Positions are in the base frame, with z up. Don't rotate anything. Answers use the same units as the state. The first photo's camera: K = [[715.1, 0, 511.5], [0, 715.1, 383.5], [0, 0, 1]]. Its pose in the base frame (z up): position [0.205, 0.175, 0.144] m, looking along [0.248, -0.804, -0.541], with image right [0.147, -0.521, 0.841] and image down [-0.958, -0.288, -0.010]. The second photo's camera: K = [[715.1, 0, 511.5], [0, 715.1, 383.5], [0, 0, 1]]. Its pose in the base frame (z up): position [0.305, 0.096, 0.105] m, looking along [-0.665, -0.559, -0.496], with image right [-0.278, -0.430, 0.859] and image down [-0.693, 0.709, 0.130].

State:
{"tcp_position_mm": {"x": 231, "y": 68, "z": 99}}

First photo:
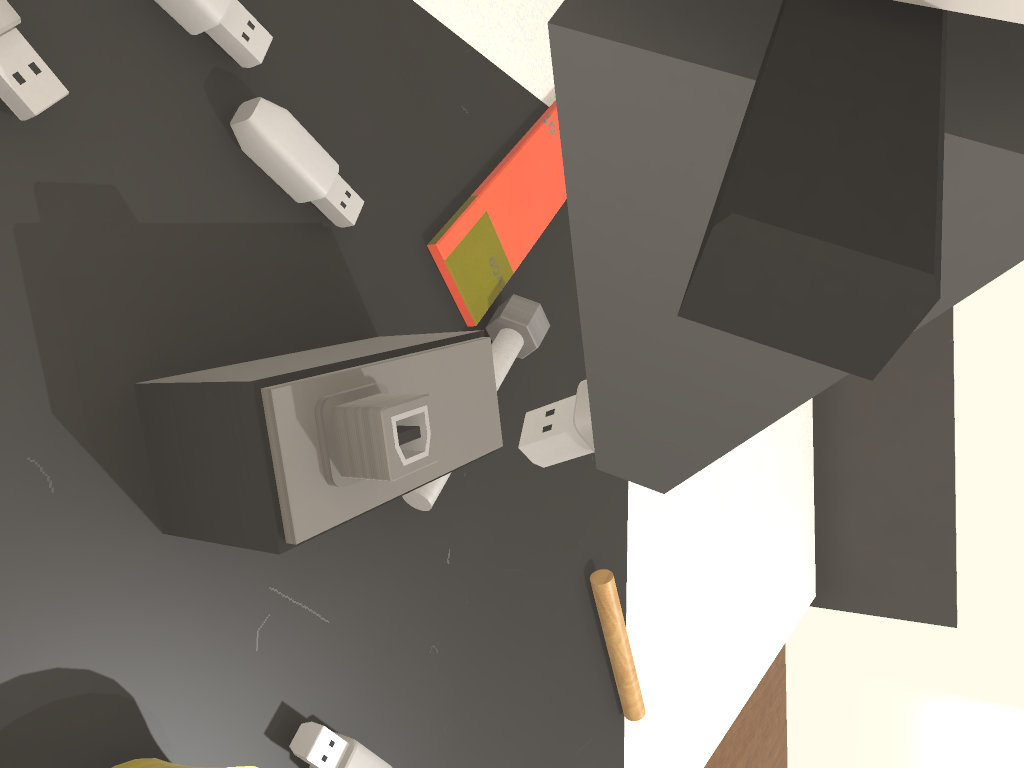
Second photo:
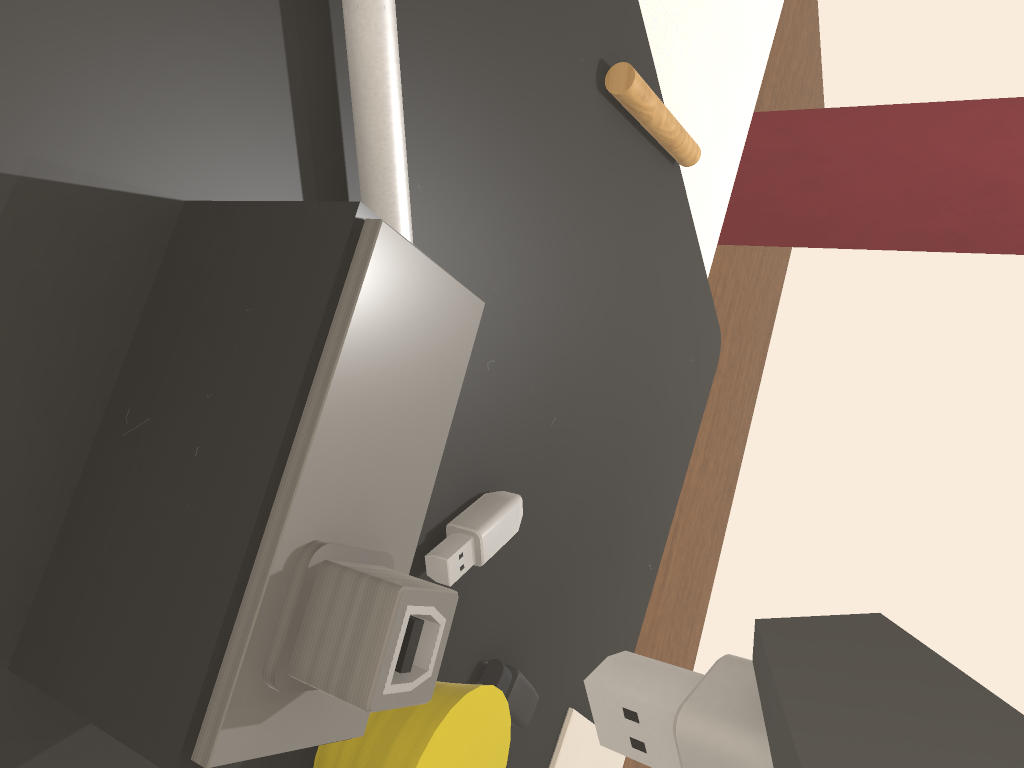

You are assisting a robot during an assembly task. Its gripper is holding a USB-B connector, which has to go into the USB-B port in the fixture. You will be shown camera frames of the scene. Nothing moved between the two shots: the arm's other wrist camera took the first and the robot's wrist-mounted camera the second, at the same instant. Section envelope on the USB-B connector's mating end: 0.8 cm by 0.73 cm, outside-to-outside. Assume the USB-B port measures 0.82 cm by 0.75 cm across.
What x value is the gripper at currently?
231
